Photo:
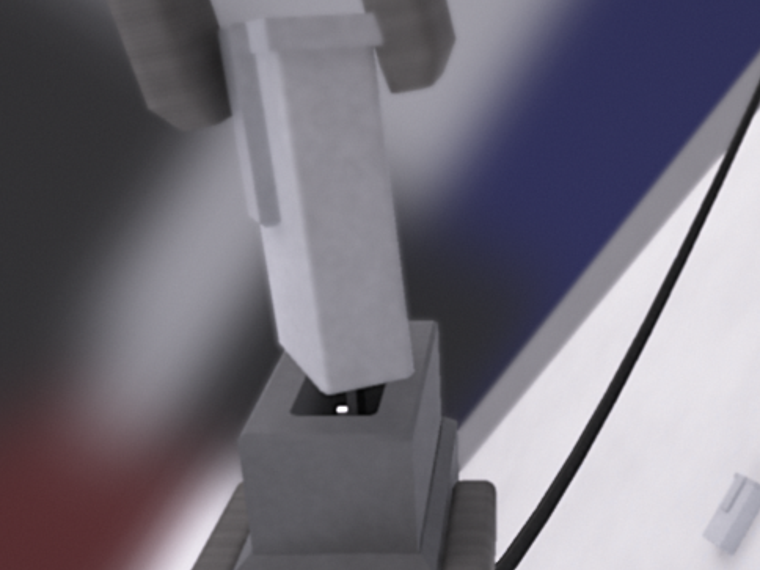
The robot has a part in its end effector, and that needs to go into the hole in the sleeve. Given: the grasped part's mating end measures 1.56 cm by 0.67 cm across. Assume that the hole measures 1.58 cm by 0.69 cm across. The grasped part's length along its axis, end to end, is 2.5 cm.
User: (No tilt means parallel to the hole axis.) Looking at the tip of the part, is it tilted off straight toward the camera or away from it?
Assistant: Toward
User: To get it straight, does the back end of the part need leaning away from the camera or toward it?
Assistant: Toward the camera
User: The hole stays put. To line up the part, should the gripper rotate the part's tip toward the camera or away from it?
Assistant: Rotate the tip 10° away from the camera.
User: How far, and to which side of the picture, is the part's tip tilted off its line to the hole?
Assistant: 3° to the right
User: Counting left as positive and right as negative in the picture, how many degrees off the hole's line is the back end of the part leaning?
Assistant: 3°
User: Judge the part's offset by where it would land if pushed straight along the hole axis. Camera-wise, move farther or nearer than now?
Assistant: Farther
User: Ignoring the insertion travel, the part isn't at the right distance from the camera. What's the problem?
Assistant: It's too close to the camera.
